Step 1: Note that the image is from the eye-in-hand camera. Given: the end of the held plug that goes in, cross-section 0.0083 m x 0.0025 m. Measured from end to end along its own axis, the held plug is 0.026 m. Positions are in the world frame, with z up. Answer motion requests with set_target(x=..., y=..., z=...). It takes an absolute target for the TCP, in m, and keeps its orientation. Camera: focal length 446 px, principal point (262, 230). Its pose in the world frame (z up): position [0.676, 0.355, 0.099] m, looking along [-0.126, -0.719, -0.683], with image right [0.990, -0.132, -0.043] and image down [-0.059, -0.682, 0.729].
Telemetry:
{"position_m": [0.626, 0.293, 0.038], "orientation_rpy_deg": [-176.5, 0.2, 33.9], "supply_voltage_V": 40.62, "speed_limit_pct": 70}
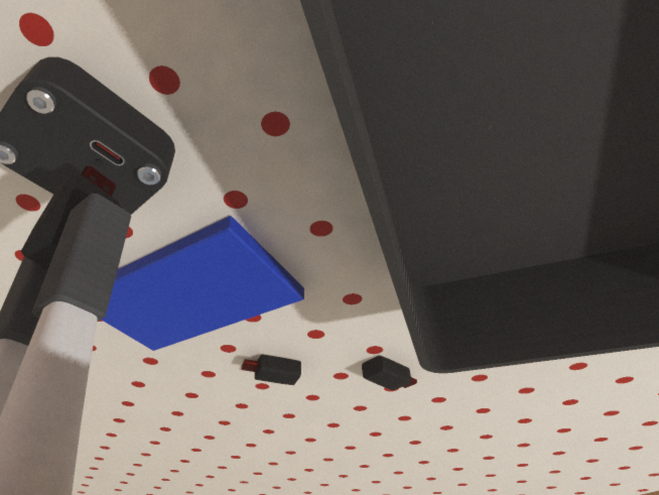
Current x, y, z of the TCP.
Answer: [0.626, 0.293, 0.038]
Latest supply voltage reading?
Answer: 40.62 V
